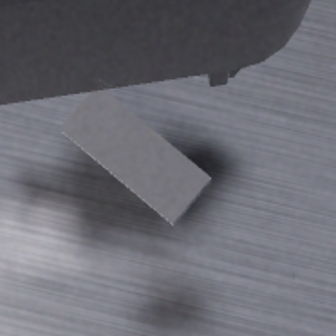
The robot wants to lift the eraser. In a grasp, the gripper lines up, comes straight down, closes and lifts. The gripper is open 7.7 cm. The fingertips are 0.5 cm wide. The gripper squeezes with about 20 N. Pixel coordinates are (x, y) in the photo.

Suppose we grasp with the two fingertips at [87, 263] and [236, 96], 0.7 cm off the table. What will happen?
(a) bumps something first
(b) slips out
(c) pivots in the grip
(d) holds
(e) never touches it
d
